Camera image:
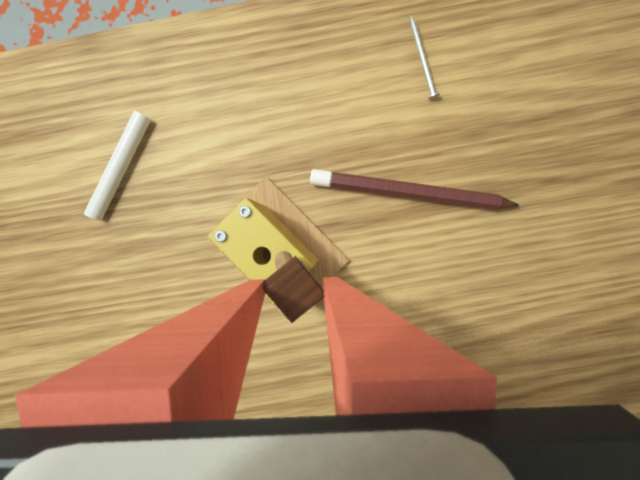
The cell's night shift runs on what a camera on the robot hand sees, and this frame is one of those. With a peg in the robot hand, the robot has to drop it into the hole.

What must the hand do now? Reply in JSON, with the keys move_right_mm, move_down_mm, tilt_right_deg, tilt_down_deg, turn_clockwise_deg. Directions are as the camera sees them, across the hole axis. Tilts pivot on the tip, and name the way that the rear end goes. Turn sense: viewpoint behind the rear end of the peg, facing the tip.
{"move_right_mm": -13.2, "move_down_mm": -1.2, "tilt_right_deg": -12, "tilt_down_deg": -8, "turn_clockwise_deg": 0}
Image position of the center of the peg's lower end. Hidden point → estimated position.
(283,259)
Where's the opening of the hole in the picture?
(261,255)
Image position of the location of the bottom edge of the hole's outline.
(261,265)
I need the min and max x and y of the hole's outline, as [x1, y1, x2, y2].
[252, 246, 271, 265]
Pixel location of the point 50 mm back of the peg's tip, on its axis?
(293,287)
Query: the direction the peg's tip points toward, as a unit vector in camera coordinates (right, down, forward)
[-0.17, -0.15, 0.97]
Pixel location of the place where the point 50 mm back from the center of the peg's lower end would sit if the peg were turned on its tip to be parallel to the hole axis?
(263,267)
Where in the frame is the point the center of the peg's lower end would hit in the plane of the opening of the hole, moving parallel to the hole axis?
(286,258)
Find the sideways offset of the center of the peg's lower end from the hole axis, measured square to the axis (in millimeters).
13.3 mm
